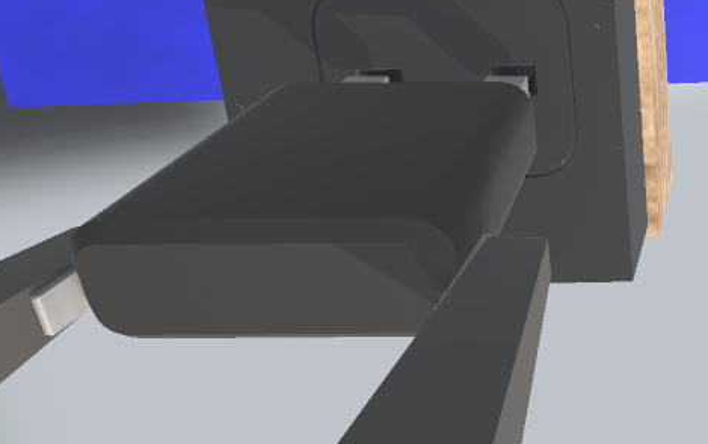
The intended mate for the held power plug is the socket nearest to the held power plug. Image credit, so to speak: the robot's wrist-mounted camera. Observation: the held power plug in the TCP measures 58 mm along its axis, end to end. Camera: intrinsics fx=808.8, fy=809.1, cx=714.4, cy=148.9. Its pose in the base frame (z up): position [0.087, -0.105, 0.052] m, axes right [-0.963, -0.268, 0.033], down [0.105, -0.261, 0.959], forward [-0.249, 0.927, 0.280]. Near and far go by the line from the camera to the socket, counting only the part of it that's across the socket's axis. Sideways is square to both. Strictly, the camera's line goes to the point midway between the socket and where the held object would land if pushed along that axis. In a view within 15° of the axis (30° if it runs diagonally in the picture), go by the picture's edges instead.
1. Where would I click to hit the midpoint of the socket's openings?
(446, 82)
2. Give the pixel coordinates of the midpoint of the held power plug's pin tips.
(440, 86)
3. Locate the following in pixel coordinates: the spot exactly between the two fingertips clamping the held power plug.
(316, 245)
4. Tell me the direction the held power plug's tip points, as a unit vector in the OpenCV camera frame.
[-0.02, -0.41, 0.91]
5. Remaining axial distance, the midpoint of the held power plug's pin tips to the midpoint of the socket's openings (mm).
3.3 mm
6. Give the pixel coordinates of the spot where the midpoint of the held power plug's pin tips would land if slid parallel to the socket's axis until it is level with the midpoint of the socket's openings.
(447, 82)
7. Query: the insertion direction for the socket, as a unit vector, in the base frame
[-0.29, 0.96, 0.00]
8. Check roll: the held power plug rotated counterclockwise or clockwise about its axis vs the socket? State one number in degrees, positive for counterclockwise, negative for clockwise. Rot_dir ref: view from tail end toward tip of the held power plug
-2
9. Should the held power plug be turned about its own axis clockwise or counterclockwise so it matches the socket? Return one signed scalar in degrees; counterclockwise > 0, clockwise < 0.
2
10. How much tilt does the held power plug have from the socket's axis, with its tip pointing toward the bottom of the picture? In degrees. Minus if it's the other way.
-8
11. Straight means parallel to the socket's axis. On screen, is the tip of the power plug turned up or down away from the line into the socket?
up
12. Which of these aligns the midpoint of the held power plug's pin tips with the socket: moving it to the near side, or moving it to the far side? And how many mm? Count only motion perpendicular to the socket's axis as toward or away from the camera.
0.1 mm to the far side
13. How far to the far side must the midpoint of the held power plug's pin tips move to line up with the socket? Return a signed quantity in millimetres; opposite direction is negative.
0.1
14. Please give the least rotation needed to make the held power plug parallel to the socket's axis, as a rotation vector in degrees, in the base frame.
[7, 2, 2]
